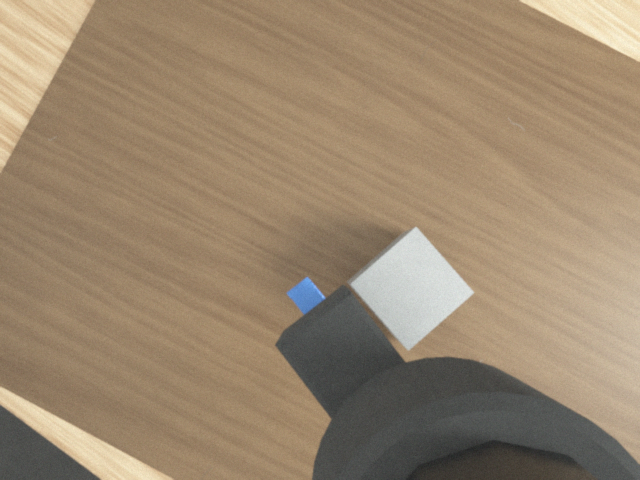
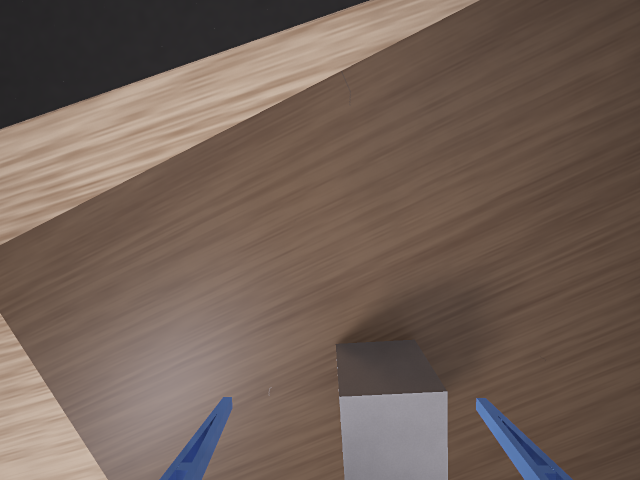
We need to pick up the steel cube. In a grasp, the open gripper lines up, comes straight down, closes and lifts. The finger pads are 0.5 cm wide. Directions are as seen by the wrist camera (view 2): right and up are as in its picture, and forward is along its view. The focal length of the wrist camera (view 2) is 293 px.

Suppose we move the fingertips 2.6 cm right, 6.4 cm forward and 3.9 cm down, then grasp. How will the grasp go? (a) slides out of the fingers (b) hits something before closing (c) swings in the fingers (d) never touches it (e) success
e
